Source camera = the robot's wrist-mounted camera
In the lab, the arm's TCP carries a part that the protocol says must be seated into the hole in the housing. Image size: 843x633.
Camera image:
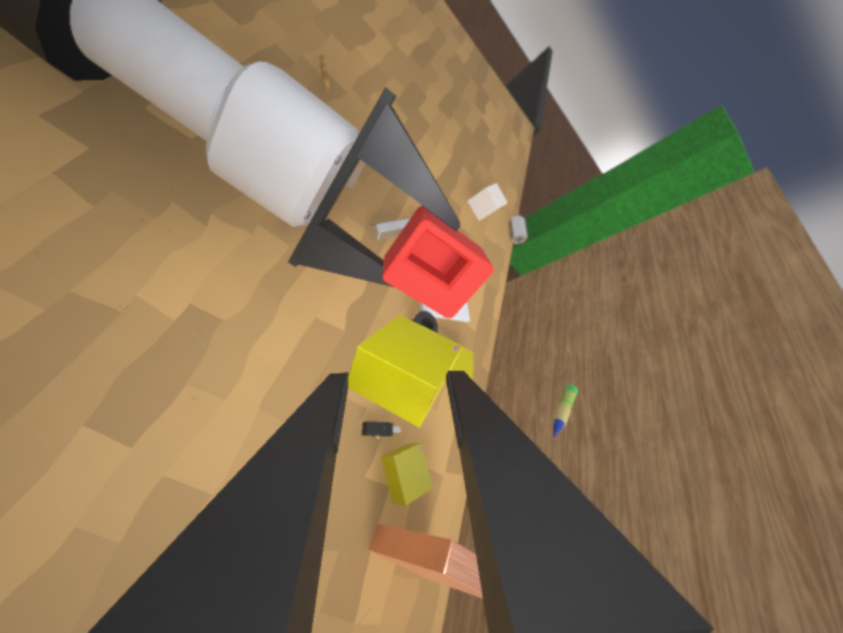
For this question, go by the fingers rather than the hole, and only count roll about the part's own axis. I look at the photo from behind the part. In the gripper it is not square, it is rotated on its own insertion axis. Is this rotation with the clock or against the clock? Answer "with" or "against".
with
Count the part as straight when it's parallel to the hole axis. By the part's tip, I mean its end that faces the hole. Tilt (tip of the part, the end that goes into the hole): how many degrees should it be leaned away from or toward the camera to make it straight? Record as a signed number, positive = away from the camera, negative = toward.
-18.3°
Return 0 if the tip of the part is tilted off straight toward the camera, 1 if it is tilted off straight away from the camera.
1
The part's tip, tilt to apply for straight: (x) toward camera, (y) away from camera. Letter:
x
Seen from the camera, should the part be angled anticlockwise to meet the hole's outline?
No
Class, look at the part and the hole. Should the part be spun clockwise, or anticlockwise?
clockwise
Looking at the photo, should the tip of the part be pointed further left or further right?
It should be pointed further left.
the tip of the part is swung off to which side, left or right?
right
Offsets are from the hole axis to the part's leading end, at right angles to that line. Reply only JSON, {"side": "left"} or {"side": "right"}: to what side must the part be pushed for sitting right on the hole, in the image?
{"side": "right"}
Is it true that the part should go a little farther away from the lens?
No
